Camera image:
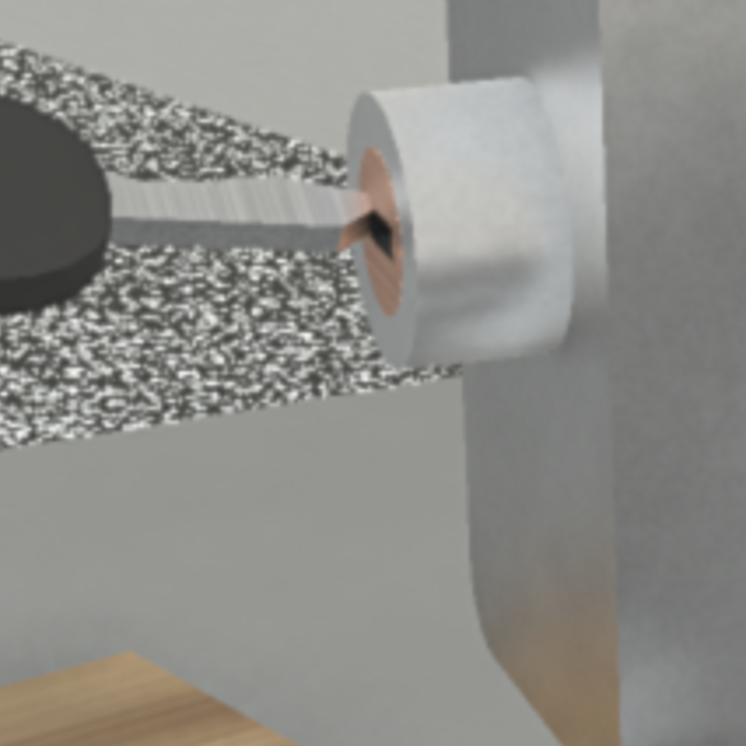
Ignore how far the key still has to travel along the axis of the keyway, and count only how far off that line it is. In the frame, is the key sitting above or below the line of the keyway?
Above
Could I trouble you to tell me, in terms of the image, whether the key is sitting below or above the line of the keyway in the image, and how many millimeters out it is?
Above, 1 mm
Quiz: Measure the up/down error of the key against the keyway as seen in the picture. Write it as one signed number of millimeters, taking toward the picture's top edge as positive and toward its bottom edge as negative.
+1 mm
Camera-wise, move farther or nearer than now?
Nearer
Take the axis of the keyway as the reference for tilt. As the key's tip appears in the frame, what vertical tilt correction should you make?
Tip tilted up
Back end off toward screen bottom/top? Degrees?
Toward screen top, 8°
